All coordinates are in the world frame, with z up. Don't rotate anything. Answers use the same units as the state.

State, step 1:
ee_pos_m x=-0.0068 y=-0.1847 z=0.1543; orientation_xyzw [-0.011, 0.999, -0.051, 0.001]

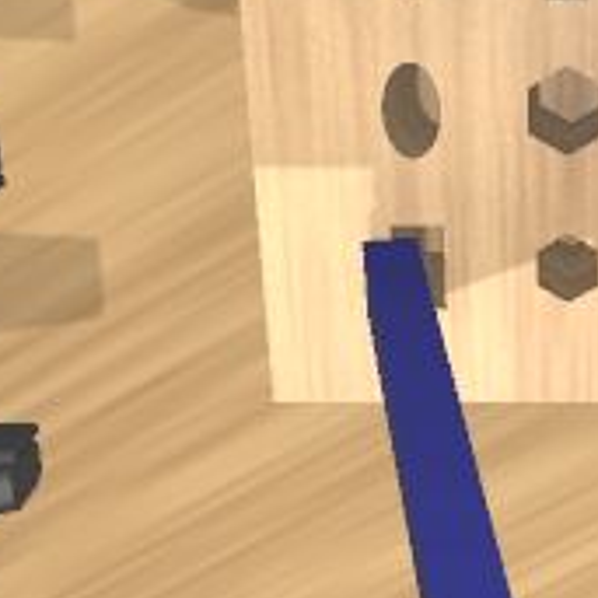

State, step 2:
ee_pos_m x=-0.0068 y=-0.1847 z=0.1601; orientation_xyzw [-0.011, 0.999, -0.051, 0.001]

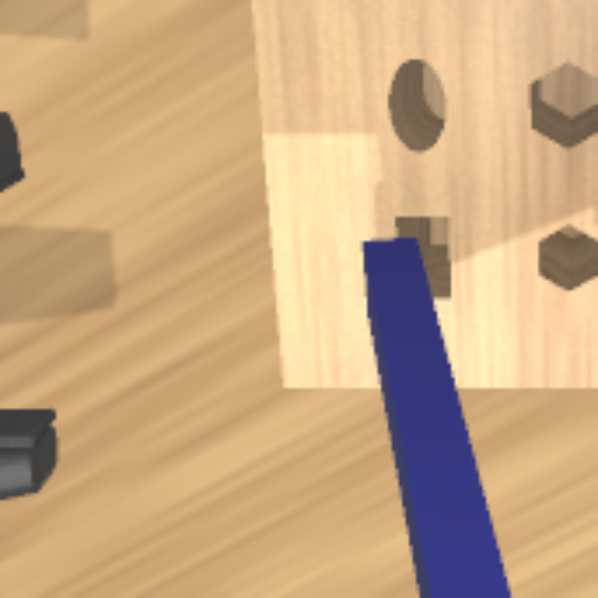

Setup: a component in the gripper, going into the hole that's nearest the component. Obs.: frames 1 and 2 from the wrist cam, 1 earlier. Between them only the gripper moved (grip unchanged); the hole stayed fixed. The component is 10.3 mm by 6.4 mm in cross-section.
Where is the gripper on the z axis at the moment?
0.1601 m
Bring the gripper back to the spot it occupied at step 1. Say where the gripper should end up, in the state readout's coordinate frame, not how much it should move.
x=-0.0068 y=-0.1847 z=0.1543
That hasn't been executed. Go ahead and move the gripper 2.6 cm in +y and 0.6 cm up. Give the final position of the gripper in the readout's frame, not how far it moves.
x=-0.0068 y=-0.1587 z=0.1661
